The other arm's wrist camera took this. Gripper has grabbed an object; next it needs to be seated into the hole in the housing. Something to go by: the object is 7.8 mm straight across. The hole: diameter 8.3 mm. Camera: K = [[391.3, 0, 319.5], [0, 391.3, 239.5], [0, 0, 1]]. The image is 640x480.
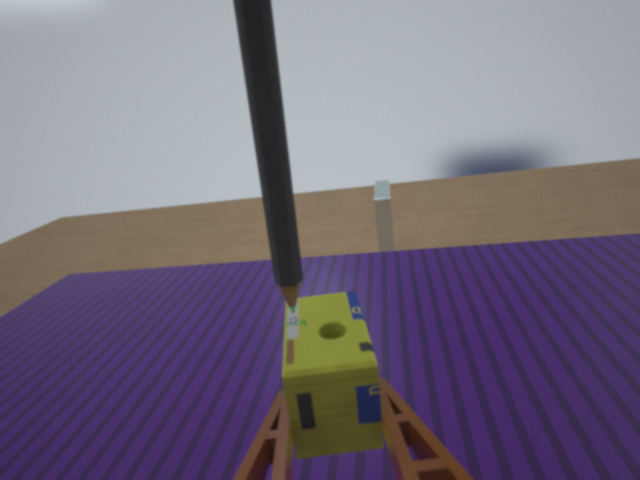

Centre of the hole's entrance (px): (332, 330)
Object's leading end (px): (293, 312)
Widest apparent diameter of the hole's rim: 28 px
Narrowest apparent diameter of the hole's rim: 16 px
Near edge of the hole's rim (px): (333, 338)
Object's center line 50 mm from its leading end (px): (269, 129)
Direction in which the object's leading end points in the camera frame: [0.08, 0.92, 0.39]
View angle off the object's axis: 57°
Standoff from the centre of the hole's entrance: 8.8 mm
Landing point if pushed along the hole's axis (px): (297, 338)
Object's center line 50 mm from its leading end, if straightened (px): (265, 129)
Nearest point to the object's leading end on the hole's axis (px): (329, 304)
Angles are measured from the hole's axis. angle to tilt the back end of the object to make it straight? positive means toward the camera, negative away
-2°
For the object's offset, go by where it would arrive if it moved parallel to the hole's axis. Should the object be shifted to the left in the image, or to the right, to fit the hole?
It should be shifted to the right.
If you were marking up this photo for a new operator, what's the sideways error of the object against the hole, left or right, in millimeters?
Left, 10.4 mm
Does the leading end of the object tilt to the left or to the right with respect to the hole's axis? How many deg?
Left, 1°
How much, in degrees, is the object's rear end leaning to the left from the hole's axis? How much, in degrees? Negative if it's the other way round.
-1
